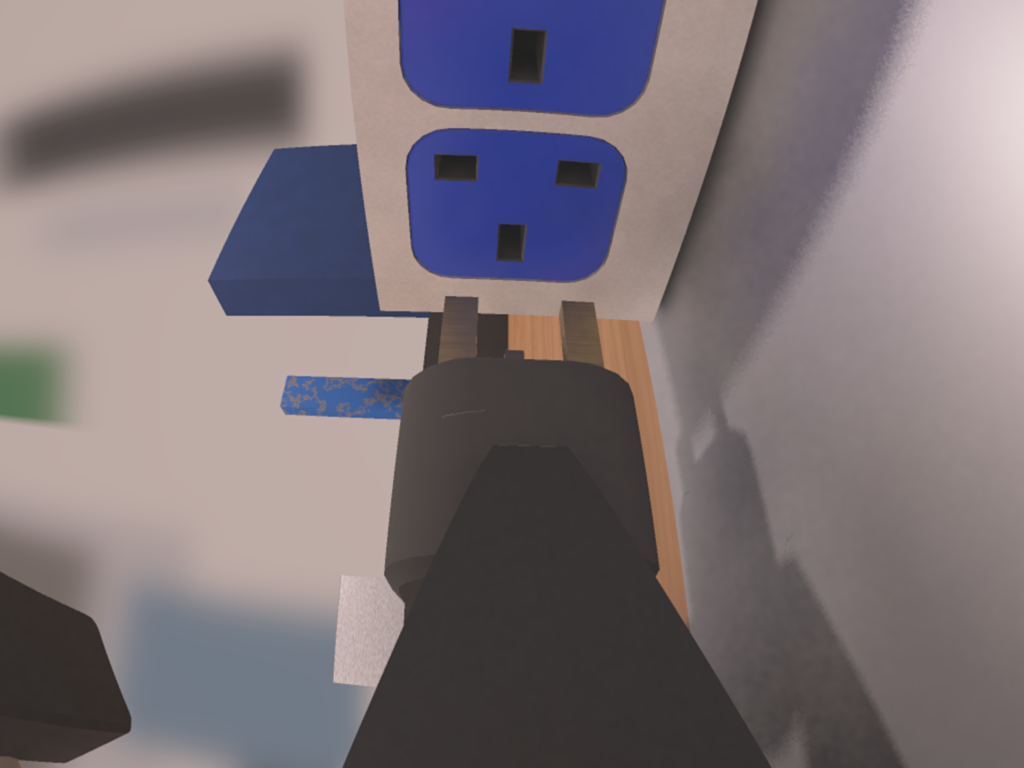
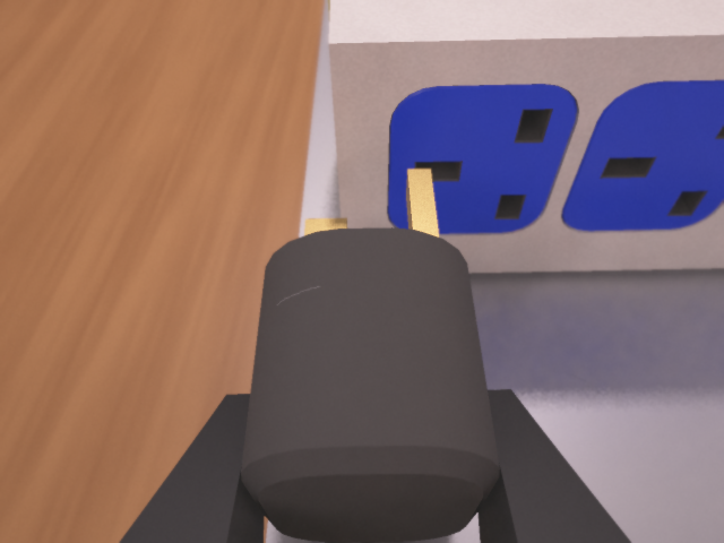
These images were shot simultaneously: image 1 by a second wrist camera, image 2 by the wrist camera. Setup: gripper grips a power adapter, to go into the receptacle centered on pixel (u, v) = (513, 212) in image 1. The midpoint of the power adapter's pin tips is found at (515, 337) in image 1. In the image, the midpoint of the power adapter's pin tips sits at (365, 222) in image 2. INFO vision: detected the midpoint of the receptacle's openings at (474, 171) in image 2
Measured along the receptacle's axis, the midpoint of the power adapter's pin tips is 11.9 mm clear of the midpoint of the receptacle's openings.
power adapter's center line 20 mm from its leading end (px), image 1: (517, 419)
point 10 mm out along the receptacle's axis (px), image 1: (514, 244)
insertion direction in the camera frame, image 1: [-0.01, -0.80, 0.60]
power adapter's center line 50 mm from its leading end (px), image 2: (370, 488)
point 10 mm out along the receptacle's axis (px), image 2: (480, 206)
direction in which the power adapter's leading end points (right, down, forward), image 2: [-0.01, -0.80, 0.60]
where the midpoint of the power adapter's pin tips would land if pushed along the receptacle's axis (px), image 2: (364, 179)
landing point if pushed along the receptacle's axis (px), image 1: (515, 297)

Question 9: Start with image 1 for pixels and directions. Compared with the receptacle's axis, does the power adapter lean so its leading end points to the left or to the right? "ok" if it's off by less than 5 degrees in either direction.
ok

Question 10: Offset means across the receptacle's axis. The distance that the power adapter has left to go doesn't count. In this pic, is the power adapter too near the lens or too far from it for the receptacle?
Too far

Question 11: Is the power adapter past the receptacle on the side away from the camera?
Yes
